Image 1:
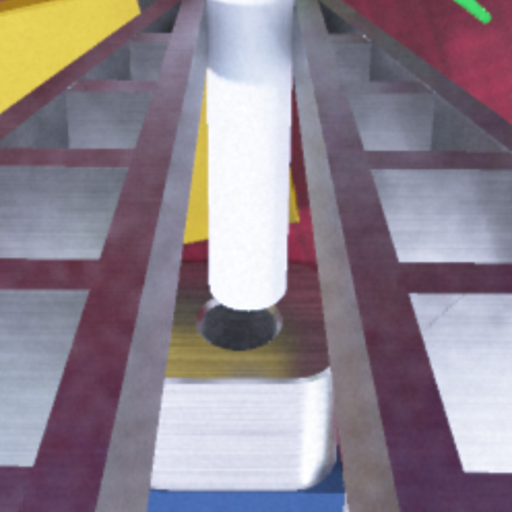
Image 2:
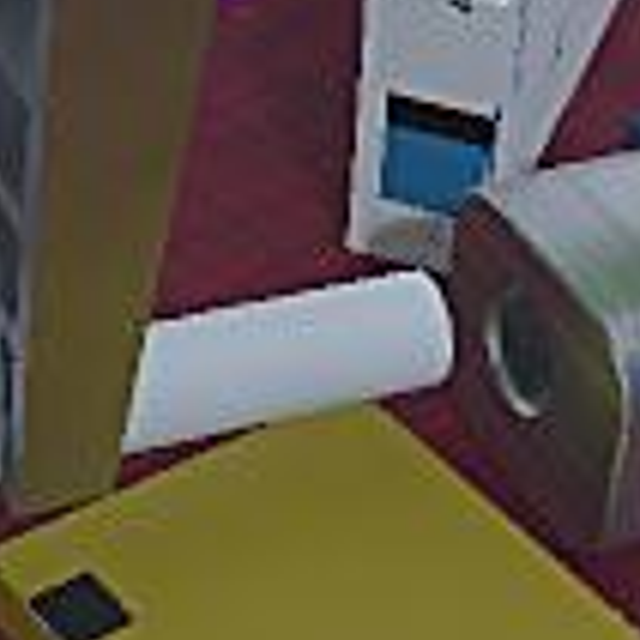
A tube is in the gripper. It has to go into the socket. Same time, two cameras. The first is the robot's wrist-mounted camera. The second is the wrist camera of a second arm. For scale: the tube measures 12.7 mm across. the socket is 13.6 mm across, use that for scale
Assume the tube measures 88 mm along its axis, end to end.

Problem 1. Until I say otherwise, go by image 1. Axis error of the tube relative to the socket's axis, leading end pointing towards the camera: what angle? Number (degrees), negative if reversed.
-2

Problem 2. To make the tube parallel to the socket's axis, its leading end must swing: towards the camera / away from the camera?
towards

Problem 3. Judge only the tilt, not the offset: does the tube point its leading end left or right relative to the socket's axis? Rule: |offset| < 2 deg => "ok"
ok

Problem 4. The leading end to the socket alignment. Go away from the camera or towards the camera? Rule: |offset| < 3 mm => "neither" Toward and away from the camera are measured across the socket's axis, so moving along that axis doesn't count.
away
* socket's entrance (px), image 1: [238, 320]
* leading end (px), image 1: [248, 284]
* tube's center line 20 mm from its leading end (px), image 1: [248, 180]
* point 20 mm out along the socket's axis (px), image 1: [238, 222]
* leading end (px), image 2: [424, 327]
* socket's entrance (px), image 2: [518, 350]
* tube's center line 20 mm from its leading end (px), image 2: [257, 363]
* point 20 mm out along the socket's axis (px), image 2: [359, 392]
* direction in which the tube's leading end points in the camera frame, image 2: [0.95, -0.17, 0.28]
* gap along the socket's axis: 12 mm
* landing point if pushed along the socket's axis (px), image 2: [517, 303]
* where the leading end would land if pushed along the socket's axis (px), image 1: [247, 342]
